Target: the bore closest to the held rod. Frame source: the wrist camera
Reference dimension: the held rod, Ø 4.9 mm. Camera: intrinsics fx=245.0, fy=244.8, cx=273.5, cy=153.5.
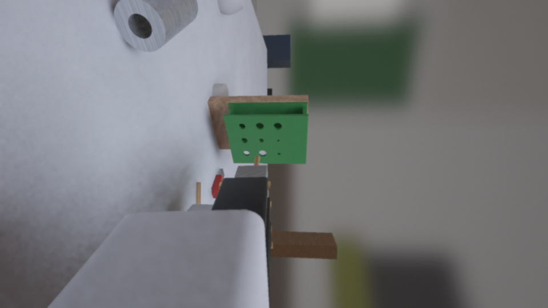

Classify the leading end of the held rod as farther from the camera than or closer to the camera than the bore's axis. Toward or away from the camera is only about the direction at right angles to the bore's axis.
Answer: Closer
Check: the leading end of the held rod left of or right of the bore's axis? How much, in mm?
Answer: Left, 1 mm
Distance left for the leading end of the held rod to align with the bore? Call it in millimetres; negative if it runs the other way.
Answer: -1
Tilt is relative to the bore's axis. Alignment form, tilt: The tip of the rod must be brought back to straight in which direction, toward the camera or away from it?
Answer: The tip must be brought back 17° toward the camera.
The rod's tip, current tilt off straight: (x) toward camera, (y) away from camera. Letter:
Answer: y
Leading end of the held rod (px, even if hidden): (257, 157)
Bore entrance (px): (261, 140)
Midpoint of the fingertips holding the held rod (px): (253, 180)
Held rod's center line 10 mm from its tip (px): (256, 162)
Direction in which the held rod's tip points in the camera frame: [0.00, -0.42, 0.91]
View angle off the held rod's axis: 26°
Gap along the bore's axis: 31 mm
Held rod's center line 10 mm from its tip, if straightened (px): (256, 164)
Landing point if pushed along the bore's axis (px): (260, 138)
